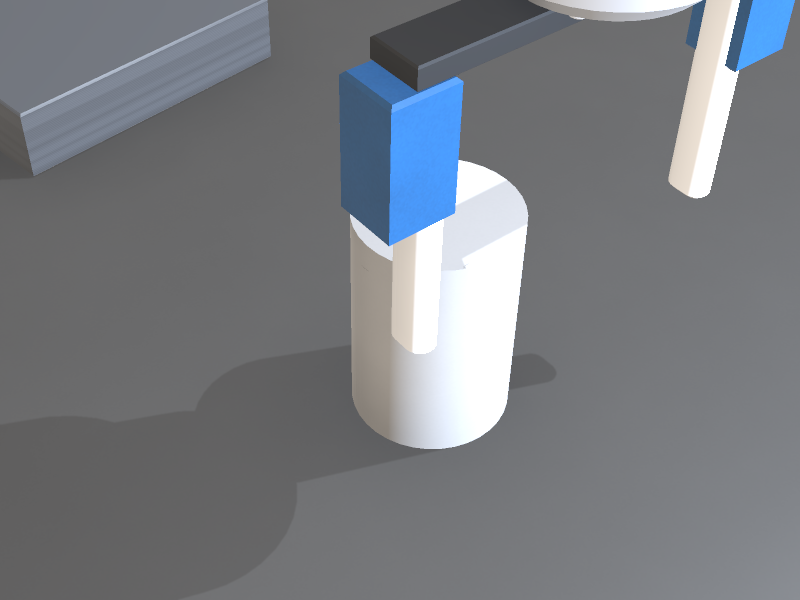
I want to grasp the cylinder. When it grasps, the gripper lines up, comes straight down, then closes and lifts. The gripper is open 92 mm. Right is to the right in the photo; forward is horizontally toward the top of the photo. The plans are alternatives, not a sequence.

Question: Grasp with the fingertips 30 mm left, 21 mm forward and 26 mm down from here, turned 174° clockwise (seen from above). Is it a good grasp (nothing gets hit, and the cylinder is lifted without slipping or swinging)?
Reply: Yes

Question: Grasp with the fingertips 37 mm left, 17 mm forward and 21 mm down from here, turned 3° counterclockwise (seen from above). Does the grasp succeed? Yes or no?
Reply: Yes

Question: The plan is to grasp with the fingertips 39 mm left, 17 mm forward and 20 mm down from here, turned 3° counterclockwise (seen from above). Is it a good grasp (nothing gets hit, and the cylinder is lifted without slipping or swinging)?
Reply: Yes

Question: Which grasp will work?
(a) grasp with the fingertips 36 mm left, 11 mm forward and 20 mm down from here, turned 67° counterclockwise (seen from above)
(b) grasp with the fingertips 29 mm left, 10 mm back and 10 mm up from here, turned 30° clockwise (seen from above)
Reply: (a)

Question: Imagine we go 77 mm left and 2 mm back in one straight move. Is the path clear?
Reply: No
